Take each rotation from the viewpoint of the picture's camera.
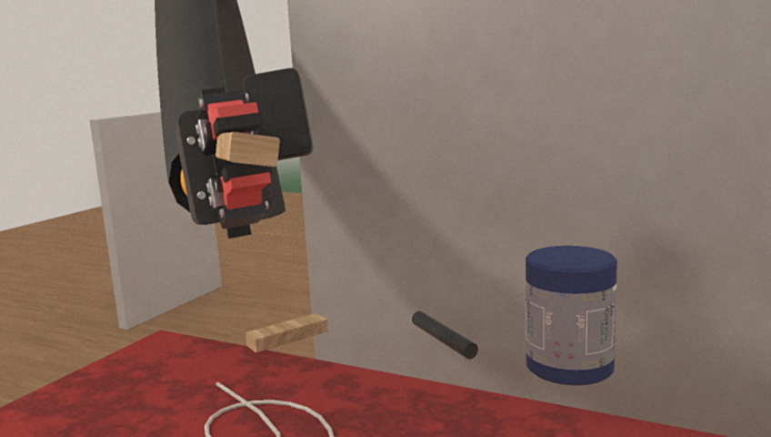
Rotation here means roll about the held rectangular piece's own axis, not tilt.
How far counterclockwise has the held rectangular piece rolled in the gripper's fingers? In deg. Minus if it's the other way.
-16
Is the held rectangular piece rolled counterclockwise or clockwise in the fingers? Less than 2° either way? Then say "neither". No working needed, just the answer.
Clockwise
